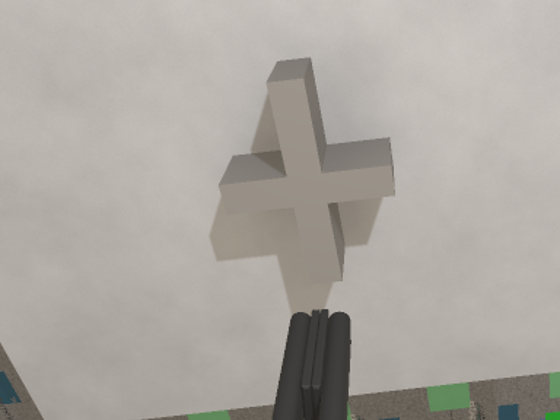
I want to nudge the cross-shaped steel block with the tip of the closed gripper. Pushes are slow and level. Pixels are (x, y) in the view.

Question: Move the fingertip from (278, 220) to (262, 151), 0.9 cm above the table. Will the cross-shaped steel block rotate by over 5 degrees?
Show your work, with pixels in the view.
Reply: In the view, it goes mostly up.
The center of mass is at (310, 174). Projected to the push's height, it's at (312, 167).
The push's line passes left of the center of mass.
Pushing up, left of the center of mass, turns it clockwise.
Answer: Yes.
